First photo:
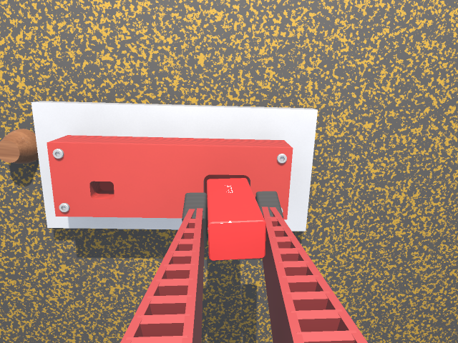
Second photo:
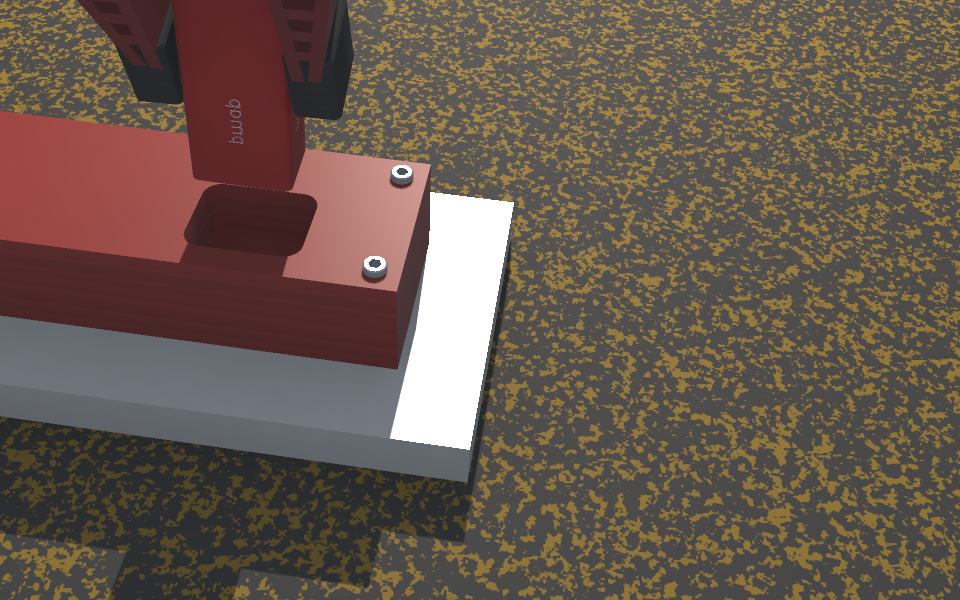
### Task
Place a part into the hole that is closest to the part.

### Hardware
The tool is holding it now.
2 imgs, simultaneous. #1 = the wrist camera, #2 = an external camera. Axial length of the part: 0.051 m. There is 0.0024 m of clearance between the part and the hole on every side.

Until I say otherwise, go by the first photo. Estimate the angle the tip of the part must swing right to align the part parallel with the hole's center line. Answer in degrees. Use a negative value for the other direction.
3

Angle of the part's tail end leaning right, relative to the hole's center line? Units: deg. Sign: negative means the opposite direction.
3

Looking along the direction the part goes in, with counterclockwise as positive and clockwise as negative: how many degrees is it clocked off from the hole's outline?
2°

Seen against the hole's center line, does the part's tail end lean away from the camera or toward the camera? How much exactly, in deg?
0°

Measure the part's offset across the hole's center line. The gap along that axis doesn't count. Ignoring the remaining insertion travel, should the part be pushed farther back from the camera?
Yes.

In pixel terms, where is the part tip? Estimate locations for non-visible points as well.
(227,192)

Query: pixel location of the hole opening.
(226,192)

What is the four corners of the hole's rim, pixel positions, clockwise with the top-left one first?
(203,174), (250,175), (249,209), (203,209)

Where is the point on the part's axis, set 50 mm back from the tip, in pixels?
(237,239)

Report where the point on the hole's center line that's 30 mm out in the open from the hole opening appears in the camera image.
(228,214)

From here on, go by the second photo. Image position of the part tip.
(250,163)

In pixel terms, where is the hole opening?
(251,219)

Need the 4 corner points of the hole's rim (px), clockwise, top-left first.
(208,181), (321,196), (298,258), (178,243)

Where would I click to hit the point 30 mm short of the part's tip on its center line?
(241,37)

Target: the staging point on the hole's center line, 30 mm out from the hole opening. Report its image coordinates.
(235,100)

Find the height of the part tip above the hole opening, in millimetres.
11.7 mm

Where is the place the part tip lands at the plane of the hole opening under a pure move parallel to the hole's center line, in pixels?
(256,206)

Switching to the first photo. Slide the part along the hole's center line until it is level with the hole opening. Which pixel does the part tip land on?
(226,185)

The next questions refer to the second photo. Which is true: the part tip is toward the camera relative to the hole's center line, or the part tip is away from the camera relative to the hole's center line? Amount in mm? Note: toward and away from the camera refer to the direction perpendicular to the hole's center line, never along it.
away, 3.8 mm

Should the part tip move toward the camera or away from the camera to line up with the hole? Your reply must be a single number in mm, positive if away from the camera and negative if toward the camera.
-3.8

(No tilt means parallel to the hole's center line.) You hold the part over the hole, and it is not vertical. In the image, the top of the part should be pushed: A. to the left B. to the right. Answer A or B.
A

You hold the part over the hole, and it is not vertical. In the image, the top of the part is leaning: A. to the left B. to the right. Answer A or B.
B
